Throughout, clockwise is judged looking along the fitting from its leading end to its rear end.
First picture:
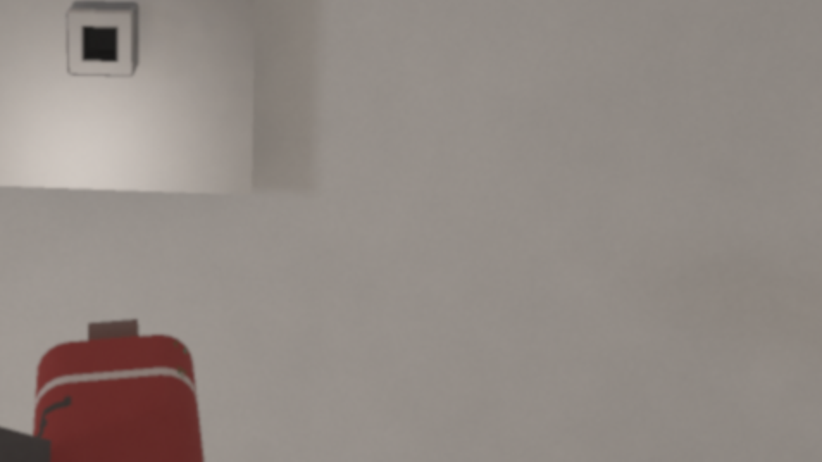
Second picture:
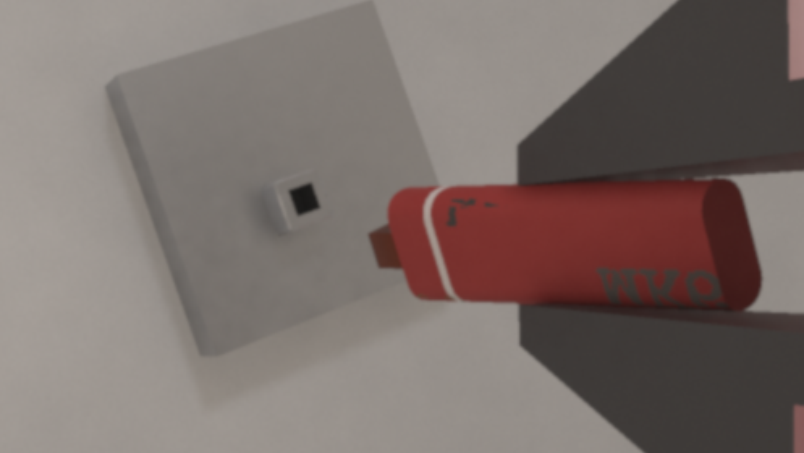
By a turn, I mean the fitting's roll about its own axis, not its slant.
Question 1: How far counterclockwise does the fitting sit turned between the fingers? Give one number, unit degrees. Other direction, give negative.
-21
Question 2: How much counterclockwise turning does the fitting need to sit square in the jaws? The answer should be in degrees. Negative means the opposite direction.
21
